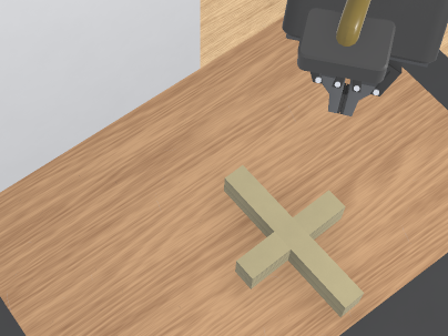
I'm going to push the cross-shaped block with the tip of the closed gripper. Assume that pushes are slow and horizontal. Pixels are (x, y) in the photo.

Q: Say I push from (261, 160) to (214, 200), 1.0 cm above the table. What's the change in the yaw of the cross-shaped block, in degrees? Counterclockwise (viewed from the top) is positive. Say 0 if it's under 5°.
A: 28
